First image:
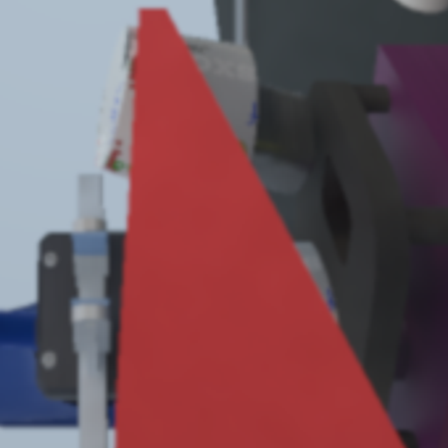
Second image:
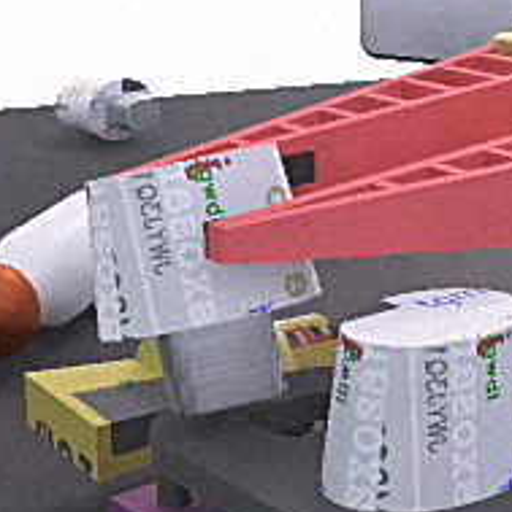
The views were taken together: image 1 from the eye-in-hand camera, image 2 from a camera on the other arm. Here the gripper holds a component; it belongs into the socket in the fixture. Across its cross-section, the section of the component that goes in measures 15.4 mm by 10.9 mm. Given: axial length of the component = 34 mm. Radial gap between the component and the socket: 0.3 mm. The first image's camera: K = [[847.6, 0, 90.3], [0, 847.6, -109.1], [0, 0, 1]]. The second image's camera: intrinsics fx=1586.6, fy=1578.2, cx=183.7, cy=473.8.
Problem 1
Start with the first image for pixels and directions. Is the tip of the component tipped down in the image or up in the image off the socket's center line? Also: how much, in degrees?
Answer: down, 13.5°
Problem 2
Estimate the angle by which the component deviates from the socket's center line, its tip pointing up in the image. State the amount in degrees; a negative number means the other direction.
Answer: -13.5
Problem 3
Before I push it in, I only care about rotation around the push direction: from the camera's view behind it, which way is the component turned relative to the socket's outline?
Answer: Clockwise
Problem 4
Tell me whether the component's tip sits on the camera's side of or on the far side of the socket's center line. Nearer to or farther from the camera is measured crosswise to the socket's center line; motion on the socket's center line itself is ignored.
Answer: far side
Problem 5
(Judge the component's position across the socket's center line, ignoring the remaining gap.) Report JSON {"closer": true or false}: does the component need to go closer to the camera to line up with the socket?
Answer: {"closer": true}
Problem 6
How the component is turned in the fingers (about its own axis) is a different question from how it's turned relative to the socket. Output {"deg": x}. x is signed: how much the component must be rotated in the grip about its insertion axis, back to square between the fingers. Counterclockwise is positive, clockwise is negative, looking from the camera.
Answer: {"deg": 20.4}
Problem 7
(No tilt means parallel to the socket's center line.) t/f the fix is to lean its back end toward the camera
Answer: false
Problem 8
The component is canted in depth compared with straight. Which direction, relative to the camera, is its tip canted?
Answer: Away from the camera
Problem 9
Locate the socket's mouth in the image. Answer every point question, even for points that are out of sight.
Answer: [335, 209]
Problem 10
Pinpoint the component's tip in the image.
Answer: [300, 145]
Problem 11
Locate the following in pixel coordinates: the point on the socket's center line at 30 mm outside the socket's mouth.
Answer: [148, 207]
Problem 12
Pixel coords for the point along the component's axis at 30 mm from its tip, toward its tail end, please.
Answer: [133, 99]
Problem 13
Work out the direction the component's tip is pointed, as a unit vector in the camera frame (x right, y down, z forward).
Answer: [0.96, 0.28, 0.07]
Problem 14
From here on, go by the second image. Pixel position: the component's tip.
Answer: [228, 401]
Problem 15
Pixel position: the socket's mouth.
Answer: [308, 413]
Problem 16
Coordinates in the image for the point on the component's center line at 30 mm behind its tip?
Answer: [185, 188]
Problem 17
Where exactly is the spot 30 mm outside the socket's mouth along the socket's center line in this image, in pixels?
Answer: [310, 208]
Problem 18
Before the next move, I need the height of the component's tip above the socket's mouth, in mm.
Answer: 3.4 mm
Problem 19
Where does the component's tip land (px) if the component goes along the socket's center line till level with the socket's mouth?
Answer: [228, 424]
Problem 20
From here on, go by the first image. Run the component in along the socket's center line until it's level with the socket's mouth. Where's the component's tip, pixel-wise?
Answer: [320, 145]
